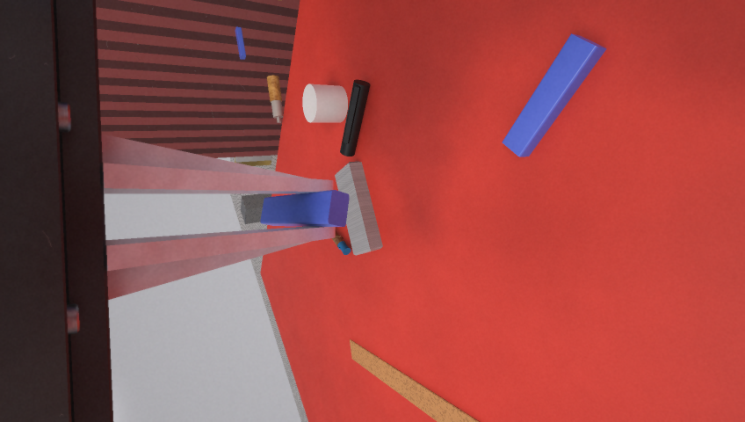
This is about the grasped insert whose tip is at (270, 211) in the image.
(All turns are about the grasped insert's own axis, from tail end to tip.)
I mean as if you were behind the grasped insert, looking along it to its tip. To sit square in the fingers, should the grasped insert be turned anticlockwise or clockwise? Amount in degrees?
Anticlockwise, 13 degrees

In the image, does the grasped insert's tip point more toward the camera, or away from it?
Away

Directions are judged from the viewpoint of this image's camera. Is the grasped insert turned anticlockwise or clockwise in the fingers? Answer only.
Clockwise
